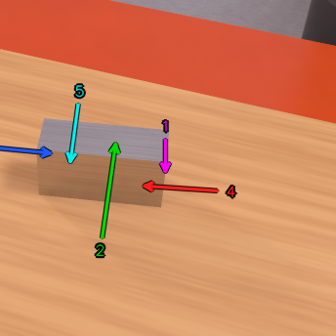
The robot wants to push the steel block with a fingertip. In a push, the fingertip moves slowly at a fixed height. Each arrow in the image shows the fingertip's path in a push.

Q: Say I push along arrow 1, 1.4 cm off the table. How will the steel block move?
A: It slides, and turns clockwise by about 20° (seen from above).
